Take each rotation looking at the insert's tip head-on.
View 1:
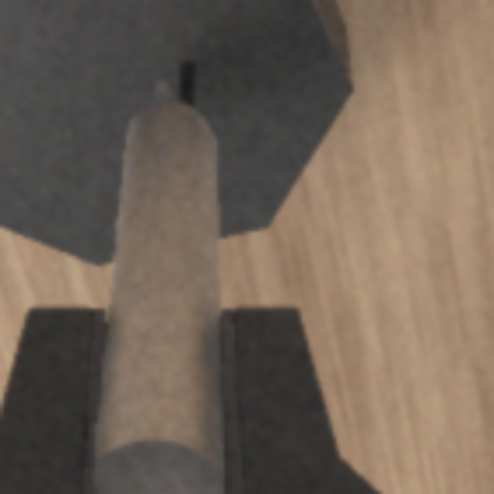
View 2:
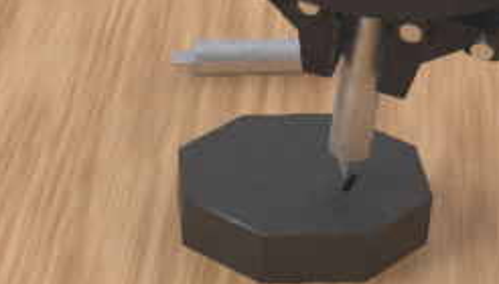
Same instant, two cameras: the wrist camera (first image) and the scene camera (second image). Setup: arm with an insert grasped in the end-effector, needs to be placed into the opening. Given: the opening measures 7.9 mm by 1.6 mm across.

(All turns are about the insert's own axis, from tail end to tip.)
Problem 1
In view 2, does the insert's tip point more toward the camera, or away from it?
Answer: away
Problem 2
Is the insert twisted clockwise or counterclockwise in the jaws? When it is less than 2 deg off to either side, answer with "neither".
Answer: clockwise
